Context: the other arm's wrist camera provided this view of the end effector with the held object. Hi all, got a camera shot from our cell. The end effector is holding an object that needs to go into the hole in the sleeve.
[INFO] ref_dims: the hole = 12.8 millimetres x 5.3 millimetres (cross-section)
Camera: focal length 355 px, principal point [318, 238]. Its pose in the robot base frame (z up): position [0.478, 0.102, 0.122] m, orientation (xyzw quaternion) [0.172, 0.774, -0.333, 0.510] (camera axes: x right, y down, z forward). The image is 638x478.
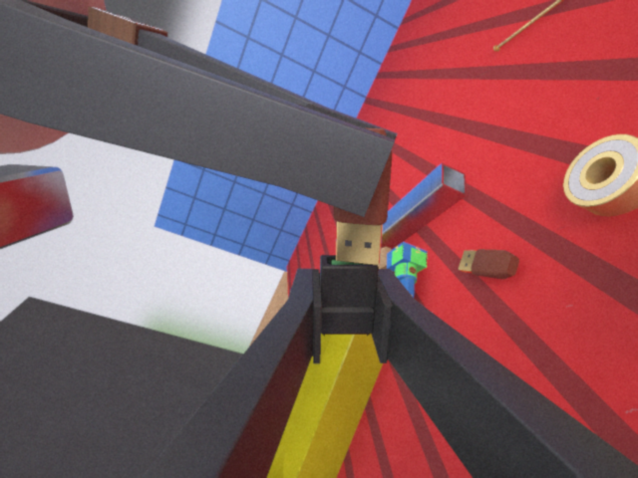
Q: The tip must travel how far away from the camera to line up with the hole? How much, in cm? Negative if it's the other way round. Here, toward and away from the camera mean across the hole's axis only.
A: +0.27
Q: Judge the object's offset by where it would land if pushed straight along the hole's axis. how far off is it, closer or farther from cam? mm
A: closer, 2.7 mm
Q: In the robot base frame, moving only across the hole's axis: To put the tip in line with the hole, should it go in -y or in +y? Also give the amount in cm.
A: -y, 0.26 cm
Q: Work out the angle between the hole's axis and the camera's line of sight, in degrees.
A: 65°
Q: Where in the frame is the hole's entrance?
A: [348, 260]
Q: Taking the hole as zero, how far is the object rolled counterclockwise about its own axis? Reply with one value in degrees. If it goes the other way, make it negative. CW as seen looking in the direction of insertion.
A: -15
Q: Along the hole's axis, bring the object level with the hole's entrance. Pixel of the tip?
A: [358, 265]
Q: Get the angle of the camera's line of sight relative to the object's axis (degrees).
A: 65°
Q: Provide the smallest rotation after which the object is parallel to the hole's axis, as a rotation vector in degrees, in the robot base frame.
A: [1, -1, 0]
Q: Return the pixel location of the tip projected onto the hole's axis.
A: [348, 255]
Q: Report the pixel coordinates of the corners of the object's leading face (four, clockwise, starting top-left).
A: [338, 254], [380, 258], [379, 265], [335, 261]
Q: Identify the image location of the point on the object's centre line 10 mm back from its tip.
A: [360, 226]
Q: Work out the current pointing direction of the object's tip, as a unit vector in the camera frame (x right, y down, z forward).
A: [0.00, 0.93, 0.37]
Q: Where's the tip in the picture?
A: [358, 259]
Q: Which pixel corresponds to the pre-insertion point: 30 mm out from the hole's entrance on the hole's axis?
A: [354, 156]
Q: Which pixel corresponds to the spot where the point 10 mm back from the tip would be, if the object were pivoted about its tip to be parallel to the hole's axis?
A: [360, 226]
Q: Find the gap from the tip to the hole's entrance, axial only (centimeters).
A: 0.16 cm
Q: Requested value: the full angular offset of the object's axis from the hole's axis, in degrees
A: 1°
